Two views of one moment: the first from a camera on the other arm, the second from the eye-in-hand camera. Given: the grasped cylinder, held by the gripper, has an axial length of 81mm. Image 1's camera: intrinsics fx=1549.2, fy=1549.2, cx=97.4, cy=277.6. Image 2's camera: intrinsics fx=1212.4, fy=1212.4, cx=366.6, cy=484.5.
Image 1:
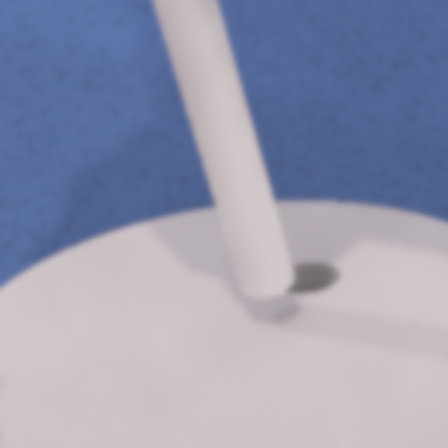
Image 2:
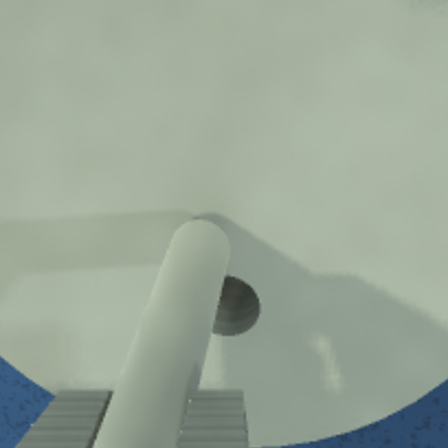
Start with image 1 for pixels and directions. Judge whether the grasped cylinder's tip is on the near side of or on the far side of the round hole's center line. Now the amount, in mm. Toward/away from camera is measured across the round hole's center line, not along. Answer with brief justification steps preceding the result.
Image 1: tip at (269, 285), round hole at (307, 277)
Image 2: tip at (201, 247), round hole at (225, 306)
Let g be the gap along the axis, d the offset away from image 1's camera, and s the offset to the right in image 1
s ≈ -6.6 mm
In image 1 it looks -0.6 mm out along the axis: 0.88 g + 0.47 d + 0.01 s = -0.6
In image 2 it looks -5.4 mm across the axis (right is positive): 0.77 d - 0.64 s = -5.4
Solving: g = 6.1 mm, d = -12.5 mm
Final answer: Near side, 12.5 mm
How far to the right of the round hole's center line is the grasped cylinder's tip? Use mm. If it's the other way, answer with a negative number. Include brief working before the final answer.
Tip at (269, 285), round hole at (307, 277)
Gap along the axis ≈ 6.0 mm
Pushed straight in, it lands at (273, 316)
Its miss has a component of 38.6 px left
Scale that way ≈ 5.81 px/mm
Offset = 38.6 / 5.81 = 6.6 mm
Final answer: -6.6
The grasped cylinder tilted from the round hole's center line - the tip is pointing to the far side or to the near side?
Far side
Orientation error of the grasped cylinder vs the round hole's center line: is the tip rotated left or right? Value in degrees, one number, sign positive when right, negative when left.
7
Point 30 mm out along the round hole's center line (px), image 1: (289, 120)
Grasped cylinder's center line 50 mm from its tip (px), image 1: (191, 22)
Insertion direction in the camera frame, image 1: [0.16, 0.88, 0.45]
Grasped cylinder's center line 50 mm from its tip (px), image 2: (160, 381)
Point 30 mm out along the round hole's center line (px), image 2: (203, 412)
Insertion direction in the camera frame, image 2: [0.01, -0.63, 0.78]
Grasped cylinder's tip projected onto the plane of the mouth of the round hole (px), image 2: (205, 228)
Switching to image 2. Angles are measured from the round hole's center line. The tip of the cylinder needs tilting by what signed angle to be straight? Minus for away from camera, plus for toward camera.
+10°
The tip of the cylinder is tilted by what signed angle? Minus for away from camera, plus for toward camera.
-10°
